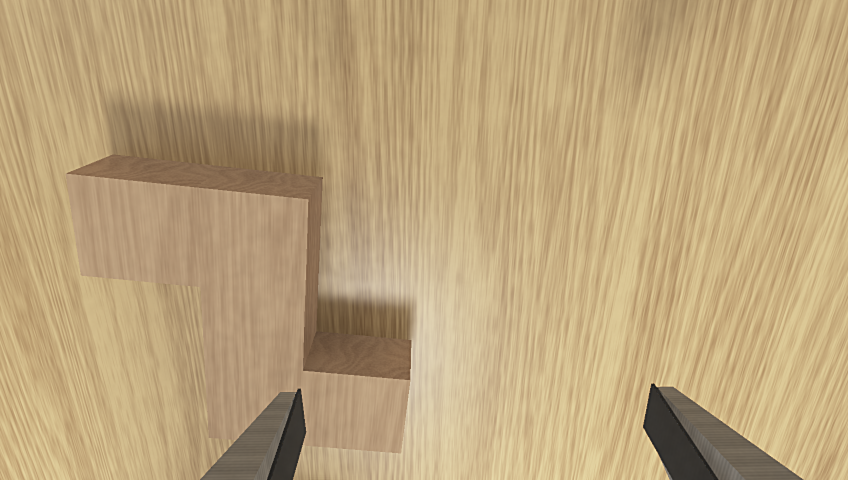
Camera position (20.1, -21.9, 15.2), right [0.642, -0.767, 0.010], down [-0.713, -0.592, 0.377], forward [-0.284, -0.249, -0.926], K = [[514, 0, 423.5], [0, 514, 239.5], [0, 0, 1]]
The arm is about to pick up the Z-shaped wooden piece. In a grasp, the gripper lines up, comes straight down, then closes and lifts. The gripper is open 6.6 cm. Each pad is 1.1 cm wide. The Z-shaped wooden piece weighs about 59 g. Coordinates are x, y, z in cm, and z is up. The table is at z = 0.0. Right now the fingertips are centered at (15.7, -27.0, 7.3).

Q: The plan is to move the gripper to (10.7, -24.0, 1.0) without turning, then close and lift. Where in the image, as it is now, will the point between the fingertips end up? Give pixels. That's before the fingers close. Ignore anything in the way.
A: (281, 322)

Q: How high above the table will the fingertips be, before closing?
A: 1.0 cm

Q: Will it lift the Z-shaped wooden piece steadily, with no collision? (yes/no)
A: yes

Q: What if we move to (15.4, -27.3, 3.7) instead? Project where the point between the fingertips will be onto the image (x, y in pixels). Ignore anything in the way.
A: (465, 325)

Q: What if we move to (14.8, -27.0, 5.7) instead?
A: (441, 384)

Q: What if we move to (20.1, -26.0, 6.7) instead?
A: (601, 196)

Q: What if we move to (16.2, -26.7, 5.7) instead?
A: (474, 332)

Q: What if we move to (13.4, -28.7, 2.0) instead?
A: (448, 364)
